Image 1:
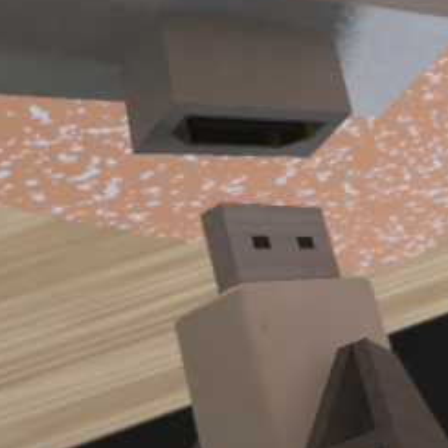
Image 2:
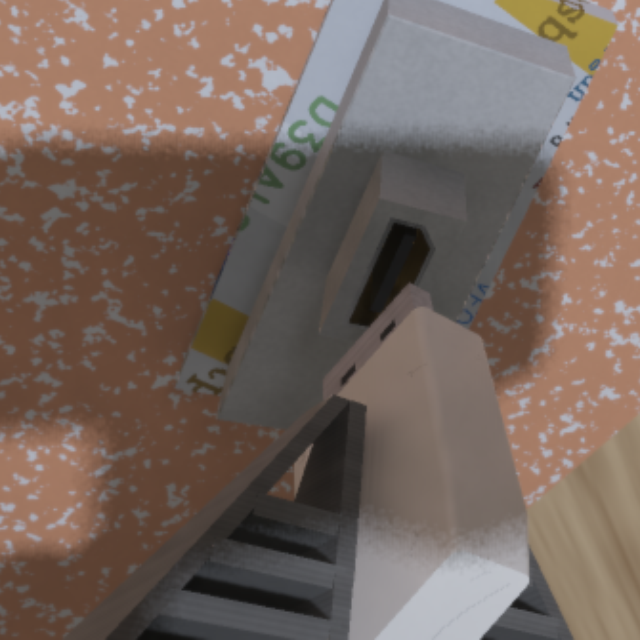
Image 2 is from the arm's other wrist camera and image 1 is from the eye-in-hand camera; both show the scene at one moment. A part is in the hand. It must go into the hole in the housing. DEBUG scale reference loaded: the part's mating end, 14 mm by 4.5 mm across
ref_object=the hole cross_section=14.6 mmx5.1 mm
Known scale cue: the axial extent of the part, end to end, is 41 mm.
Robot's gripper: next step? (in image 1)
Tilt the part's rear end 3 degrees left and 6 degrees to the near side, pivoting on its leading end. Twist it 18 degrees counterclockwise, as seen from its rear end. Shift the part 0.7 mm right and 0.8 mm to the far side. Then slide it straight in.
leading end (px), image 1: (257, 213)
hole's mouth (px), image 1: (247, 132)
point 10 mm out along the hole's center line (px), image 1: (264, 215)
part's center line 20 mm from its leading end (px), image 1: (306, 404)
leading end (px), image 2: (383, 338)
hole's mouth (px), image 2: (392, 278)
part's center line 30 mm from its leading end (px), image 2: (408, 541)
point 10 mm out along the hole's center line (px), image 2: (390, 332)
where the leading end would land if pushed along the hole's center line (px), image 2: (386, 284)
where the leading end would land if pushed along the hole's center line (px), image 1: (240, 130)
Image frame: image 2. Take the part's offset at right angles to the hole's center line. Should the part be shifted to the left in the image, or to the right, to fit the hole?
It should be shifted to the right.
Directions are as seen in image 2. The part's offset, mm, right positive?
-0.7 mm
